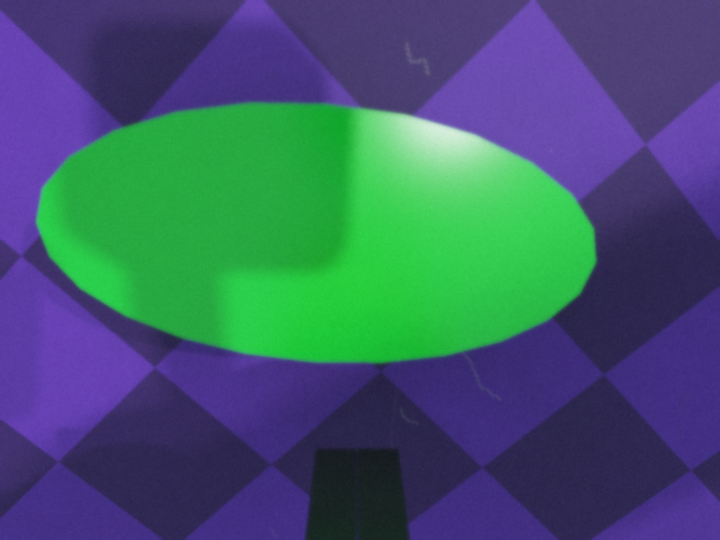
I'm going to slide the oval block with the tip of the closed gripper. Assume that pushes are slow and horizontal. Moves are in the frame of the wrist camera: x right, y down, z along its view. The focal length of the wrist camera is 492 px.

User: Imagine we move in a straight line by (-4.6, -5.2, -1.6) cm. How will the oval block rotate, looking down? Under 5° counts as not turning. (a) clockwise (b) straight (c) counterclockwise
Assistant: a

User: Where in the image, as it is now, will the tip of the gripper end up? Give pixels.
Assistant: (119, 241)

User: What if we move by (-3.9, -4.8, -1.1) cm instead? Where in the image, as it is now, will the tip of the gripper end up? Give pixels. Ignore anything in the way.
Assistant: (163, 261)

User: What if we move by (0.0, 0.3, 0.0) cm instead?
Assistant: (357, 489)

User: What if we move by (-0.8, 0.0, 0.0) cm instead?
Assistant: (320, 472)
